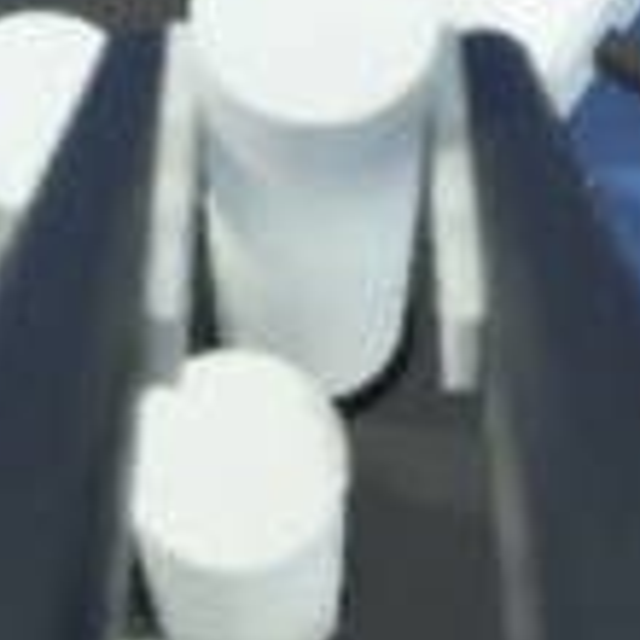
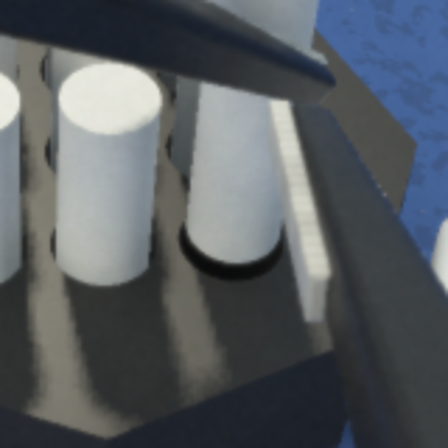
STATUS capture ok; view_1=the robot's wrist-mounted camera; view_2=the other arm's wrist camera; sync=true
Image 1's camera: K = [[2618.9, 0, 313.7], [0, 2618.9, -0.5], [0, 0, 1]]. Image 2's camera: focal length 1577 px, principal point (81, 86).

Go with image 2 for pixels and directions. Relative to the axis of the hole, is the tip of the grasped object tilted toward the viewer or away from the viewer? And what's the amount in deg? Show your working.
If it were straight, the grasped object would be seen about 42° from end-on
It's seen about 42° from end-on
Its tail end leans 42 - 42 = 0°
So: 0°
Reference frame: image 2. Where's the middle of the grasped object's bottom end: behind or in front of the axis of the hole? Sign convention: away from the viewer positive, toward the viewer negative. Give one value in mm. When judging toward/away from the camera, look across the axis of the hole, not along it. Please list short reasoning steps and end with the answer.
Image 2: tip at (232, 230), hole at (230, 240)
Image 1: tip at (309, 313), hole at (313, 324)
Let g be the gap along the axis, d the offset away from image 2's camera, and s the offset to the right in image 2
s ≈ 0.1 mm
In image 2 it looks 1.6 mm out along the axis: 0.67 g + 0.75 d = 1.6
In image 1 it looks -0.4 mm across the axis (right is positive): -0.89 d + 0.46 s = -0.4
Solving: g = 1.8 mm, d = 0.5 mm
So: 0.5
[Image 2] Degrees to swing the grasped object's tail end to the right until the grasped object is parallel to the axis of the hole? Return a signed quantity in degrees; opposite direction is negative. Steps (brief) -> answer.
Tip at (232, 230)
30 mm back along its center line: (251, 93)
If it were straight, that would be at (251, 92)
The difference has a component of 0.1 px to the right
At about 6.97 px/mm, that's 0.1 / 6.97 = 0.0 mm
Its tail end leans asin(0.0 / 30) = 0° that way
So: 0
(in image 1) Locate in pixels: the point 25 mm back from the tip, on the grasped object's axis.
(311, 202)
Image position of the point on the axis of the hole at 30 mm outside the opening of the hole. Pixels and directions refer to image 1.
(315, 189)
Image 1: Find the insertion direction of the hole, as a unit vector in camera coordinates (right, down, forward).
[0.00, 0.42, 0.91]
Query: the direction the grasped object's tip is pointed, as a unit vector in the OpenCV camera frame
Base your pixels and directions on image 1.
[-0.01, 0.42, 0.91]
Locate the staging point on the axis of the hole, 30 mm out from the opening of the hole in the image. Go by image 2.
(249, 103)
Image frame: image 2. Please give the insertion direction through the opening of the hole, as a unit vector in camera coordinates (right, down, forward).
[-0.02, 0.73, 0.68]
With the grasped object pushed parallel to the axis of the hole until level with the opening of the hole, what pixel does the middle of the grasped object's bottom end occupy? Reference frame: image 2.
(231, 238)
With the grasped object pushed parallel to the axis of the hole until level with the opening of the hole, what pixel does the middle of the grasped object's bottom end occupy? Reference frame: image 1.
(309, 321)
